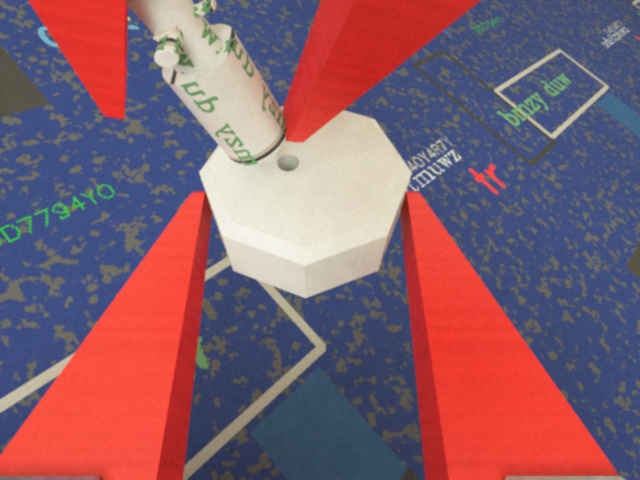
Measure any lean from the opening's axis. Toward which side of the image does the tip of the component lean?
Right

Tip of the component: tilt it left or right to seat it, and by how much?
Left by 21.6°

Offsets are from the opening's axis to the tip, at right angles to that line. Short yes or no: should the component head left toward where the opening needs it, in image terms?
No

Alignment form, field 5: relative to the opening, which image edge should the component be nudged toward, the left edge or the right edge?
Right edge

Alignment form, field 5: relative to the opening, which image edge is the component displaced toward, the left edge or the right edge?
Left edge
